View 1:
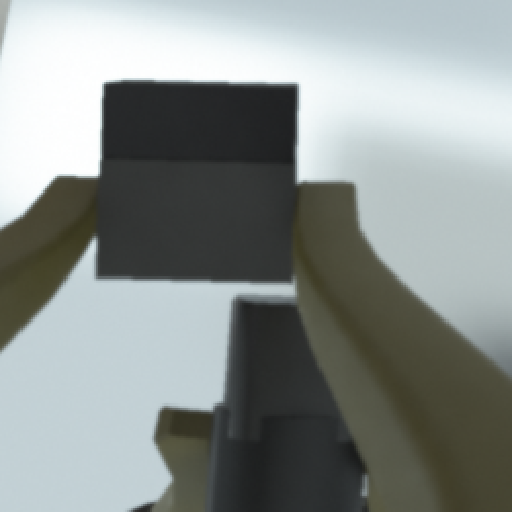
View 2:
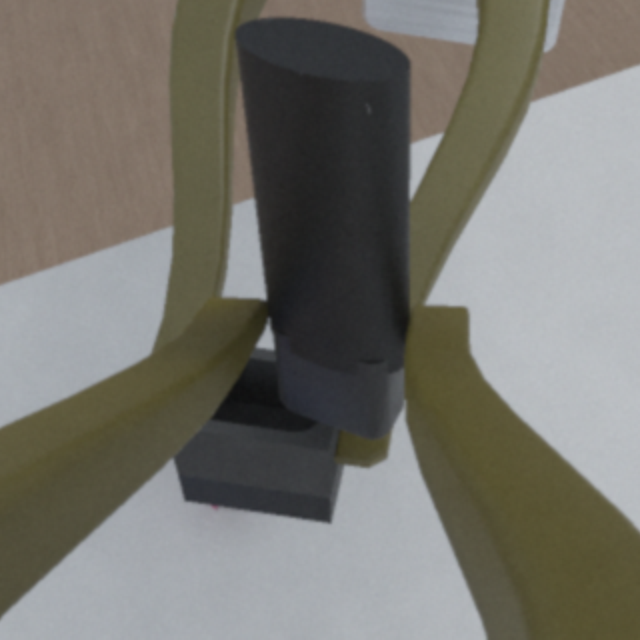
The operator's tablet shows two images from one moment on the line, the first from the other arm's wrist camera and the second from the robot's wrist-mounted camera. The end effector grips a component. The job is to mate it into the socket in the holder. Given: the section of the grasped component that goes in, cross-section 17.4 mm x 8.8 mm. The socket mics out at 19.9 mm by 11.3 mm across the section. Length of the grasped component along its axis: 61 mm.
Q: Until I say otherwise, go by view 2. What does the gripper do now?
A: Tilt the component's tail end 7° towards the camera, pivoting on its tip. Roll it 15° counterclockwise, as seen from its tail end. Move the component 11.7 mm left and 5.8 mm away from the camera. Then push it straight in.

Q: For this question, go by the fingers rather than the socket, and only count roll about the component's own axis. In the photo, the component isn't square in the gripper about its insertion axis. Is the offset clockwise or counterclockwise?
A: Clockwise
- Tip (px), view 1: (300,300)
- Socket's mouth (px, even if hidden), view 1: (200,268)
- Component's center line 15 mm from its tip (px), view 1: (291,419)
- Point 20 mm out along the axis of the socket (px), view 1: (195,426)
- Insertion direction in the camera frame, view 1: [0.03, -1.00, 0.03]
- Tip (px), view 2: (342,402)
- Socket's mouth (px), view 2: (259,392)
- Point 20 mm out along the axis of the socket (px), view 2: (249,313)
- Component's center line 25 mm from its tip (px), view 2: (335,281)
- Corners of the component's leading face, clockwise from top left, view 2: (304,364), (406,399), (382,444), (276,406)
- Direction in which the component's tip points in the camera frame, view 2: [-0.03, 0.77, 0.63]
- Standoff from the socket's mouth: 4.1 mm
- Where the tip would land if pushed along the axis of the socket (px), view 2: (342,417)
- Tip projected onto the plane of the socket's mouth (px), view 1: (301,268)

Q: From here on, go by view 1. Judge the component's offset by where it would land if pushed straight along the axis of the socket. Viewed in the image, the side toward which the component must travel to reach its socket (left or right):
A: Left

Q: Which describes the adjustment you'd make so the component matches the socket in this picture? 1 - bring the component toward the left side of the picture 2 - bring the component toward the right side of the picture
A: 1
